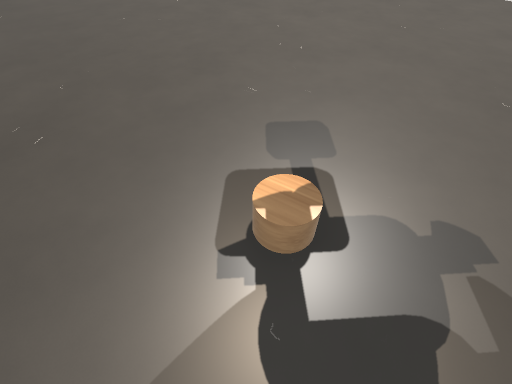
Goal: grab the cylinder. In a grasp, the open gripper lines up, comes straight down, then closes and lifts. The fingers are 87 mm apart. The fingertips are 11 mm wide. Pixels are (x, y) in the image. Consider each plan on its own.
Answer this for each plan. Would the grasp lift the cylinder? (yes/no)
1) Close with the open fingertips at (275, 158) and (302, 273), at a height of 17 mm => yes
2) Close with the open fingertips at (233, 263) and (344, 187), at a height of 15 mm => yes
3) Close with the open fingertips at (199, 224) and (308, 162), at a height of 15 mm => no
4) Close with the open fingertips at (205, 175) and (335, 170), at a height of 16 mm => no
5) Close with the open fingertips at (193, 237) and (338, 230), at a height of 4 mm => yes
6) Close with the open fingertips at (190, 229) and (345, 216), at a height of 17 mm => yes
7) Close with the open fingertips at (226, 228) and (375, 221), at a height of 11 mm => yes
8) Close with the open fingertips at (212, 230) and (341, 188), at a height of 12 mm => yes
